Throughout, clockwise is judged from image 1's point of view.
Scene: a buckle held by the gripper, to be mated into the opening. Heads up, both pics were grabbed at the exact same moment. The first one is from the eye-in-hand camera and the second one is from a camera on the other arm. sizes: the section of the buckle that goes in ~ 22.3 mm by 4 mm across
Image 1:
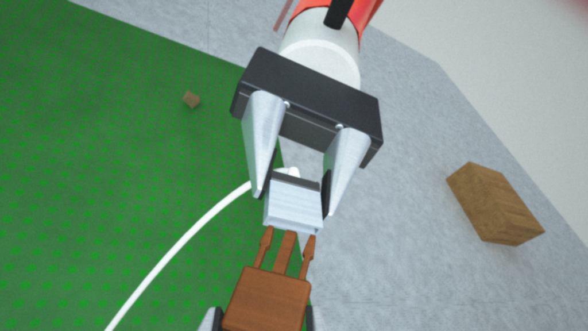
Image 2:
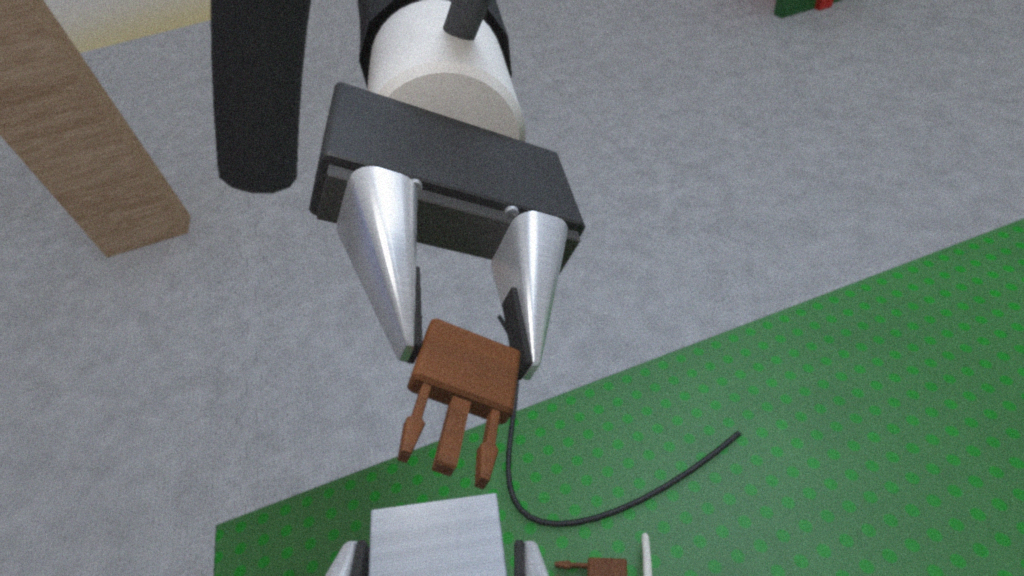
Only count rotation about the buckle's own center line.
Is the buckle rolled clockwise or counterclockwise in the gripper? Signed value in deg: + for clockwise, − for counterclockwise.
-0.2
